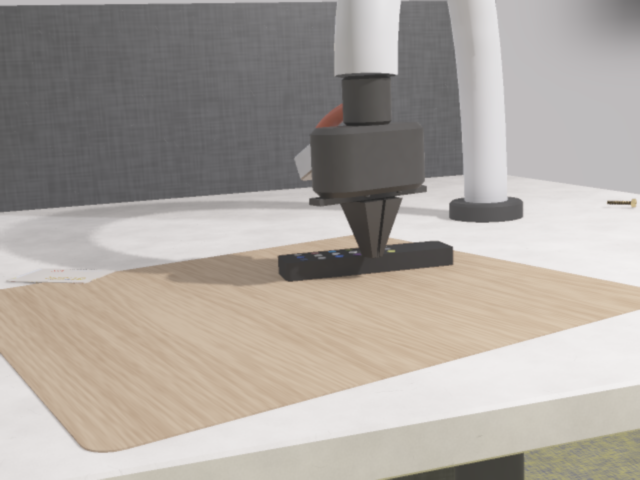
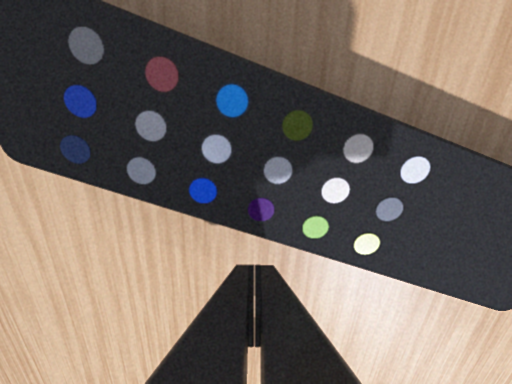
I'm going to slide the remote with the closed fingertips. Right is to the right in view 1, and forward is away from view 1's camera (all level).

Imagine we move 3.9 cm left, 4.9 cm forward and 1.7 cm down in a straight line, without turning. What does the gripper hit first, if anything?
The remote
